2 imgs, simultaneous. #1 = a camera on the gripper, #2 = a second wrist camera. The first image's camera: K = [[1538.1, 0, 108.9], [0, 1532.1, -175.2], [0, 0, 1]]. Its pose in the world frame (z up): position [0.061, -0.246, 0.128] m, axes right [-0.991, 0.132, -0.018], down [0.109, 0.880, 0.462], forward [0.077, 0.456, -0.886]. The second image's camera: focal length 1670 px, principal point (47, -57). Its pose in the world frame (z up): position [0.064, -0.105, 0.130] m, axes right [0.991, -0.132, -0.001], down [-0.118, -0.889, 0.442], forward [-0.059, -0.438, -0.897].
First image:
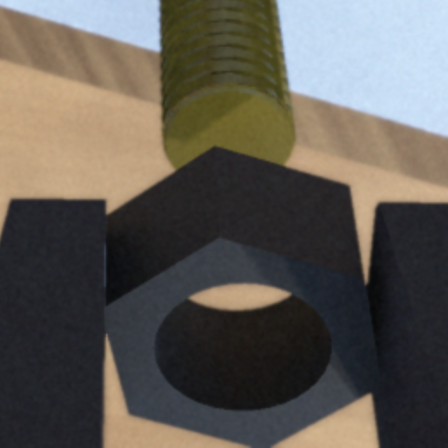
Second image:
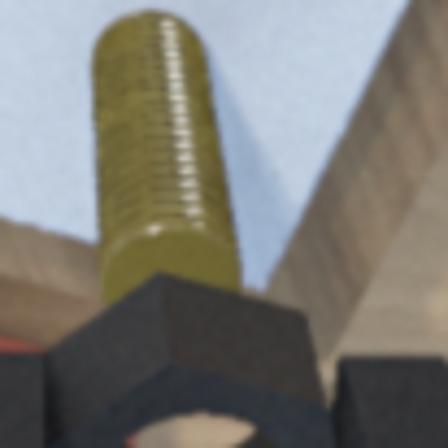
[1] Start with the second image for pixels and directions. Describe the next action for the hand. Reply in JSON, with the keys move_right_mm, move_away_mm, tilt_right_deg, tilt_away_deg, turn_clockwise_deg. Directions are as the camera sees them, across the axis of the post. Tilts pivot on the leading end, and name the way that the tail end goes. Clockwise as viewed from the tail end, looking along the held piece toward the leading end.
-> {"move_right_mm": 0.0, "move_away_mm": 0.4, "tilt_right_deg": -1, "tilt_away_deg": 1, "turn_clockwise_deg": 0}
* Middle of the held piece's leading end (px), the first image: (236, 249)
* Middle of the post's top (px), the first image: (228, 141)
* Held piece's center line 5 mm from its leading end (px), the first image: (240, 306)
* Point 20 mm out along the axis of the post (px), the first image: (245, 354)
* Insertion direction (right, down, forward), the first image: [0.02, -0.46, 0.89]
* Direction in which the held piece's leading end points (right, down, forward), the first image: [0.03, -0.48, 0.88]
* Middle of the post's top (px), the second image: (172, 285)
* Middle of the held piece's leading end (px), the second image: (183, 390)
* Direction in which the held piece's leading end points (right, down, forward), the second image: [-0.01, -0.43, 0.90]
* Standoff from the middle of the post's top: 11 mm
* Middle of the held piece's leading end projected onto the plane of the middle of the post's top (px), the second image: (172, 280)
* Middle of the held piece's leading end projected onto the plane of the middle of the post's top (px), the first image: (228, 146)
